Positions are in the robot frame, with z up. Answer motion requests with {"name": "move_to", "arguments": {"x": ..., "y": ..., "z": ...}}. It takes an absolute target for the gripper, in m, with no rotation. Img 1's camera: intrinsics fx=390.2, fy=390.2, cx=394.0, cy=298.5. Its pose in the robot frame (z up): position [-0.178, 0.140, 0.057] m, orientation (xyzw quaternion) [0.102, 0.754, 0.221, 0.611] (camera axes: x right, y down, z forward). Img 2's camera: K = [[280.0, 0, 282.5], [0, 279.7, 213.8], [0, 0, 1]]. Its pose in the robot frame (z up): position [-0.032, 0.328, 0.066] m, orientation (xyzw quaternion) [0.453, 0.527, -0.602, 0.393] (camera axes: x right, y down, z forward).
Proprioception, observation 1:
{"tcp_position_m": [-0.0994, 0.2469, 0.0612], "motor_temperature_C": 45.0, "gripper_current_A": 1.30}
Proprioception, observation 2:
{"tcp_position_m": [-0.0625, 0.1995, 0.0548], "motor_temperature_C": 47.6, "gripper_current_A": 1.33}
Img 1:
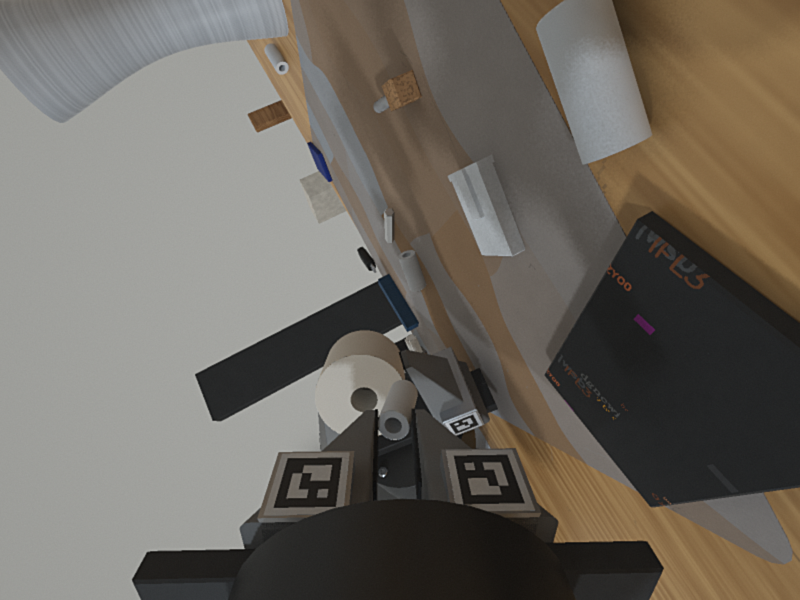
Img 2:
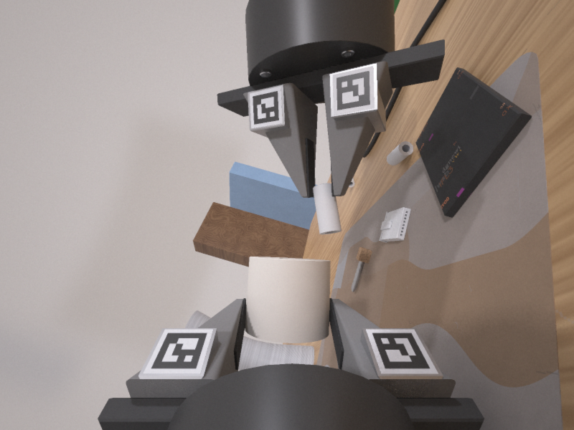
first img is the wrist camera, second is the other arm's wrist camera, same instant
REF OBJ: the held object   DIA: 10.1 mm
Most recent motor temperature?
47.6 C

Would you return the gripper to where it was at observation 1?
{"name": "move_to", "arguments": {"x": -0.0994, "y": 0.2469, "z": 0.0612}}
